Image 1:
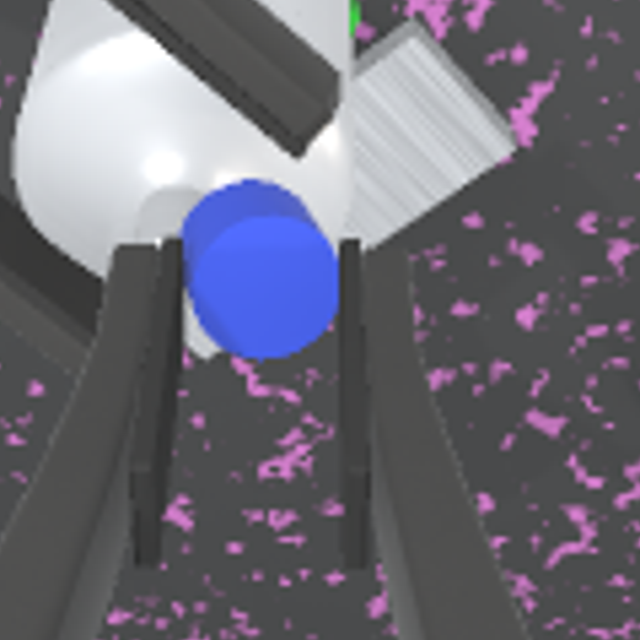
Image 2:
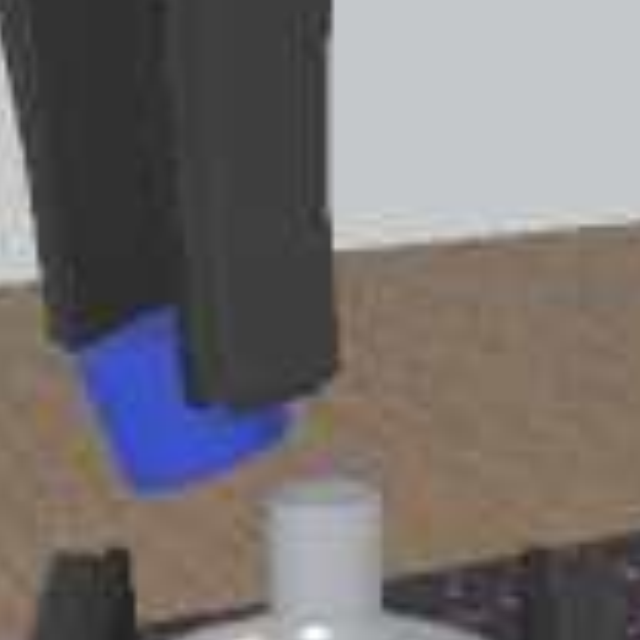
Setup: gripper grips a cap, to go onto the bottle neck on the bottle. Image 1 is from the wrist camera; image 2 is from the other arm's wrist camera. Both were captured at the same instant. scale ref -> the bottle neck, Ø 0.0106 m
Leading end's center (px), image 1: [247, 247]
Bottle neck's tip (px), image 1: [172, 276]
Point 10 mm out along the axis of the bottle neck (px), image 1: [166, 329]
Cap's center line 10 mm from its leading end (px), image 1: [262, 278]
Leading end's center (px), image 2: [209, 454]
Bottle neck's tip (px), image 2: [324, 493]
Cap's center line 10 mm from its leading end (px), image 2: [169, 359]
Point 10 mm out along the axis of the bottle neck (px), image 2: [323, 391]
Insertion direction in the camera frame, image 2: [0.00, 0.94, 0.34]
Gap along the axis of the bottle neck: 2.9 mm
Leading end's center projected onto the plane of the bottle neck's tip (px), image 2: [210, 484]
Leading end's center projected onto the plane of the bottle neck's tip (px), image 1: [248, 233]
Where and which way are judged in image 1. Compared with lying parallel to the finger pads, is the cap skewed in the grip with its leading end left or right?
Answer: Left
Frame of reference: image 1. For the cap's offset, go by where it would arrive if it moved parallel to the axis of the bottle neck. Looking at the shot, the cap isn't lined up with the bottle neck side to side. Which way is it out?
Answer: Right
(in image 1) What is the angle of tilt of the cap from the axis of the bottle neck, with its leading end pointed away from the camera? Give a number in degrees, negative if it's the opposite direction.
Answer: 17.6
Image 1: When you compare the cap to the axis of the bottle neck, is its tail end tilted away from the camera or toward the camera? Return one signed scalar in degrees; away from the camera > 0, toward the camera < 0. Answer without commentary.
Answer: -17.6
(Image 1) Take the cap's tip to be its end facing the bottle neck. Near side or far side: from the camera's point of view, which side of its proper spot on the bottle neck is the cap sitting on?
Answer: Near side
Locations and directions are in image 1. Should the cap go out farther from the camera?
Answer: Yes
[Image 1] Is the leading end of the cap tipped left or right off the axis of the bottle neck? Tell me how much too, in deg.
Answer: 10.0° left
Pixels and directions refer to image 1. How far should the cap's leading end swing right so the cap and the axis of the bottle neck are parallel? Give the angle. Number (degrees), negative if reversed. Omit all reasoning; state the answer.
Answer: 10.0
